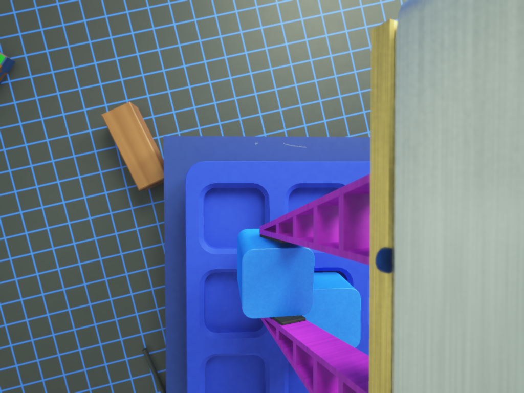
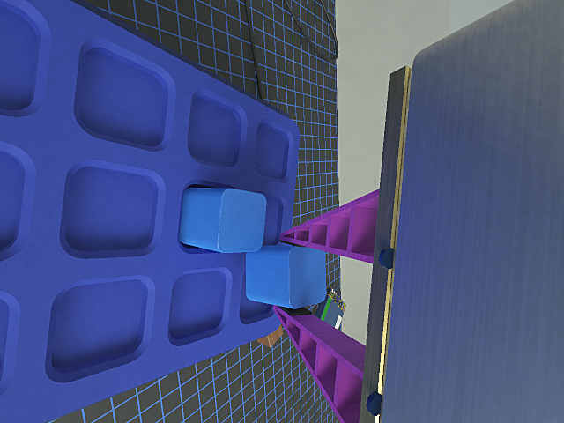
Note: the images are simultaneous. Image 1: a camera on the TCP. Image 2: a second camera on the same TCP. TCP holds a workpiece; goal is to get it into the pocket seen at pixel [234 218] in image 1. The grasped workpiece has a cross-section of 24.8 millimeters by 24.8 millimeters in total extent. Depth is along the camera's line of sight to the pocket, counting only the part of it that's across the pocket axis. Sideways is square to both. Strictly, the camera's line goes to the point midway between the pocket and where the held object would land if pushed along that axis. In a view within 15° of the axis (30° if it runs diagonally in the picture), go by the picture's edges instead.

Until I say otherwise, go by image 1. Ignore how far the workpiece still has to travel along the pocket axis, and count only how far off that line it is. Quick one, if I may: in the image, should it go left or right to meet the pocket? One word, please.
left
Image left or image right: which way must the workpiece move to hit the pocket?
Image left
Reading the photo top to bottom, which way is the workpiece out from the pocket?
Toward the bottom
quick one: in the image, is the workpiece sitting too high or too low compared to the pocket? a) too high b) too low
b
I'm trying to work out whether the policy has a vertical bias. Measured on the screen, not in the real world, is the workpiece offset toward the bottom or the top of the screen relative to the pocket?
Bottom
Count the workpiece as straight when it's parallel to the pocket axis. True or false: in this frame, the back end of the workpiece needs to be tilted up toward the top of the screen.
True
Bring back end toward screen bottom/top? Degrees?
Toward screen top, 7.8°
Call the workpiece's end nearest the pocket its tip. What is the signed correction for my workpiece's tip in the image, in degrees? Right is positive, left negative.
5.4°
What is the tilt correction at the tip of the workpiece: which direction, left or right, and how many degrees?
Right, 5.4°
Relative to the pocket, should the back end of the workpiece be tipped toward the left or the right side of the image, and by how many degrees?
Toward the left side, 5.4 degrees
